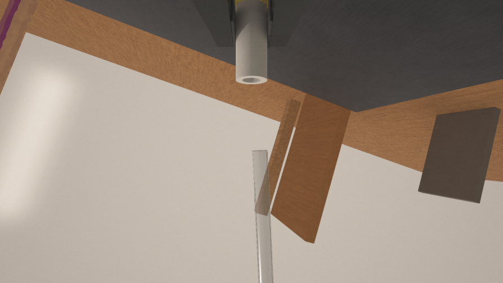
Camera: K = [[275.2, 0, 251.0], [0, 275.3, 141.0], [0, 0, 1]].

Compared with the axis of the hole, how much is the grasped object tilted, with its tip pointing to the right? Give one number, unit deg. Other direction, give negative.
-3

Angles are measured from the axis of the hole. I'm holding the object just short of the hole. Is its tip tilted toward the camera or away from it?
Toward the camera.

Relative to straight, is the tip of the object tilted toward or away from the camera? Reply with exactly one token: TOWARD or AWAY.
TOWARD

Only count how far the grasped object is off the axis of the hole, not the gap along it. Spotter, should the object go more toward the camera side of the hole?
Yes

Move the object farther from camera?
No

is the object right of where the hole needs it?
yes

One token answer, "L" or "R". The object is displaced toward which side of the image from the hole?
R

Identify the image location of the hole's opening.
(251, 80)

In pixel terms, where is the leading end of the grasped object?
(259, 150)

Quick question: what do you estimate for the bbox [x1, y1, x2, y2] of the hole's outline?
[242, 77, 260, 82]

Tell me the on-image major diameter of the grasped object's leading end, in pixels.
16 px

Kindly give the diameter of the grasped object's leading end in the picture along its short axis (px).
1 px

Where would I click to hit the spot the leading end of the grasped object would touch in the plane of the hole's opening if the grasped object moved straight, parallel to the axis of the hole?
(259, 84)

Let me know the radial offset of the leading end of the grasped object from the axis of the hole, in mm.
8.1 mm
